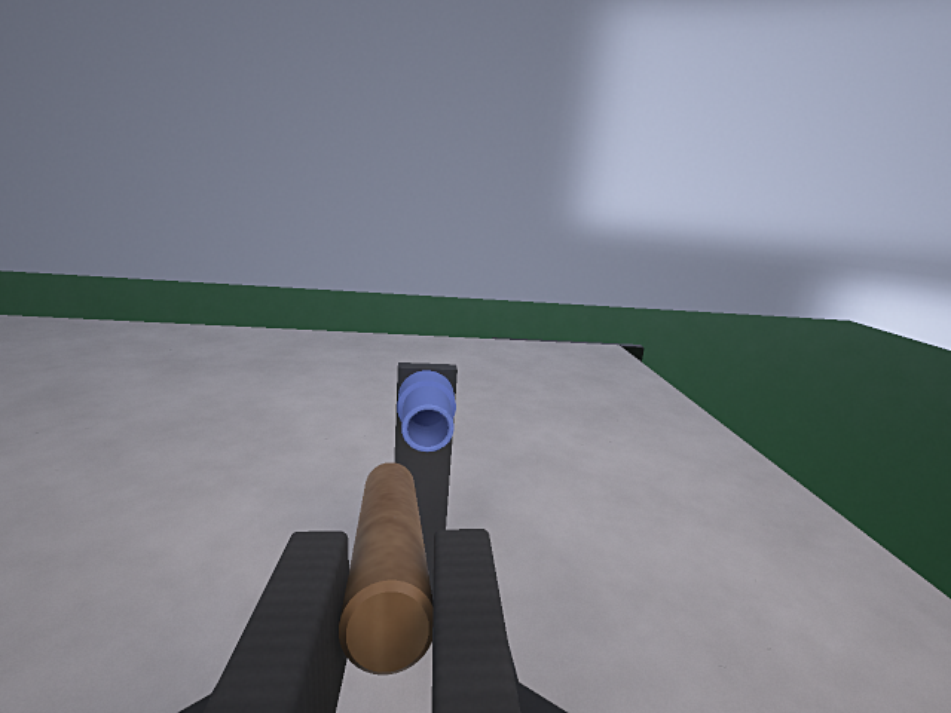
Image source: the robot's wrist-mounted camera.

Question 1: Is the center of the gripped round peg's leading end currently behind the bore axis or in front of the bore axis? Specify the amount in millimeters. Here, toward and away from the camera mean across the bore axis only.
behind, 1.2 mm
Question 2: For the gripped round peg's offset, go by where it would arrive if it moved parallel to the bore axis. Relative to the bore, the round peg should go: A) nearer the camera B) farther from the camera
A
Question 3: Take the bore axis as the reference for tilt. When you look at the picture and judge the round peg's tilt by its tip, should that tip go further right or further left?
The tip should go further right.
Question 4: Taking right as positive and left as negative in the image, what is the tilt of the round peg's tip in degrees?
-2°
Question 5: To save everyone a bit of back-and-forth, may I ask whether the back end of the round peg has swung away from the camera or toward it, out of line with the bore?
Toward
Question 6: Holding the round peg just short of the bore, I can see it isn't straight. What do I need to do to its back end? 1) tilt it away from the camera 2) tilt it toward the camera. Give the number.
1
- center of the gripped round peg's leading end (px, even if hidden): (389, 485)
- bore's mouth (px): (428, 429)
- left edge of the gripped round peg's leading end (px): (369, 485)
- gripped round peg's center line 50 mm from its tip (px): (388, 566)
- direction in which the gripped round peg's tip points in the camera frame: [-0.17, -0.03, 0.99]
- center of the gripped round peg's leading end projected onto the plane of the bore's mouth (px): (394, 432)
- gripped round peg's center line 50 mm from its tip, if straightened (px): (376, 641)
